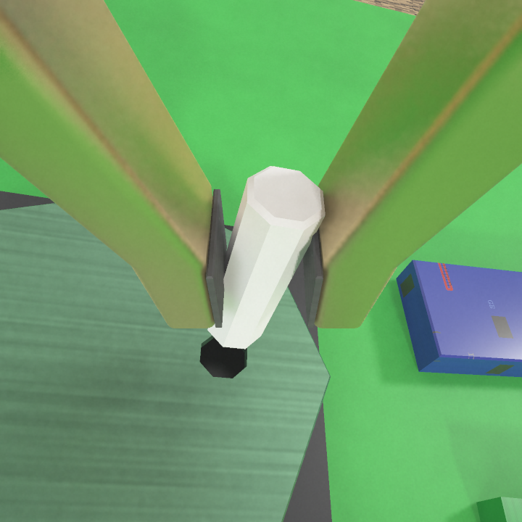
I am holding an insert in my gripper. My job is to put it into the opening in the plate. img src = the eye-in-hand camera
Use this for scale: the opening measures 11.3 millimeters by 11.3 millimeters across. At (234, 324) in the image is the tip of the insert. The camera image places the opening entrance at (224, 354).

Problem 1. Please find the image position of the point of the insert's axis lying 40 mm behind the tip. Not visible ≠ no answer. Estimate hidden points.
(286, 195)
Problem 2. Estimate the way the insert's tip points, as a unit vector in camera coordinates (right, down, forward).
[-0.23, 0.56, 0.80]
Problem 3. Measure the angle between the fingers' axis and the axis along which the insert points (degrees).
14 degrees
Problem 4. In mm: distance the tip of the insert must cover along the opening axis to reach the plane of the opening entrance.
17 mm
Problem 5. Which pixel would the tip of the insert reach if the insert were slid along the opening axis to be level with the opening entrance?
(221, 356)
